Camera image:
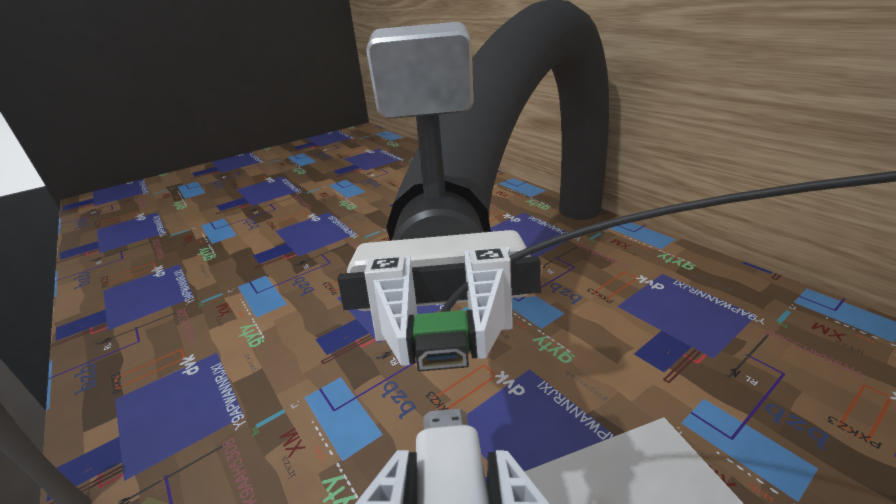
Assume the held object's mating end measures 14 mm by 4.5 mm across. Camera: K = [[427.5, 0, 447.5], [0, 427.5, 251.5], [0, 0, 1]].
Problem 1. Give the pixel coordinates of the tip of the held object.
(445, 414)

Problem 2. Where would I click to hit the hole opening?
(442, 358)

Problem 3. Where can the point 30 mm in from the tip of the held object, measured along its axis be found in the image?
(452, 499)

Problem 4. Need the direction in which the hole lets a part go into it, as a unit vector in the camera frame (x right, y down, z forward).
[-0.03, -0.36, 0.93]

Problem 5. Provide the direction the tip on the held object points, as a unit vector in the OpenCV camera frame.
[-0.07, -0.39, 0.92]

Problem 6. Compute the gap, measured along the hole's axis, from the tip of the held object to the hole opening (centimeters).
1.76 cm

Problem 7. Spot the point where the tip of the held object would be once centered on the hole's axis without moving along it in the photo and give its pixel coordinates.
(443, 391)

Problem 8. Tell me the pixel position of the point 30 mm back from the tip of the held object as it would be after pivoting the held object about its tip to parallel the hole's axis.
(447, 496)

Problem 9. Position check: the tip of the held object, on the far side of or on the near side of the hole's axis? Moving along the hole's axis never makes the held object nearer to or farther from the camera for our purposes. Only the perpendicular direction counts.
far side

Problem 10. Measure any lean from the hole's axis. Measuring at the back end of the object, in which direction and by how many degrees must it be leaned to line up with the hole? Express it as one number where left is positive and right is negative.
+3°

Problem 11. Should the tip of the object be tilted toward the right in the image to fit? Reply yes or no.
yes

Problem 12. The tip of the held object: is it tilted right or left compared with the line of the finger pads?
left

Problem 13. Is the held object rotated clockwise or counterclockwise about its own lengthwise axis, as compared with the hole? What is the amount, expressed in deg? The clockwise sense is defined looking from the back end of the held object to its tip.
clockwise, 2 deg

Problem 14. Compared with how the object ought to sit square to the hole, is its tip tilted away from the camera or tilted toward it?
Toward it

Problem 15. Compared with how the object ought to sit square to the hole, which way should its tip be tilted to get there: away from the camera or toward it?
Away from the camera
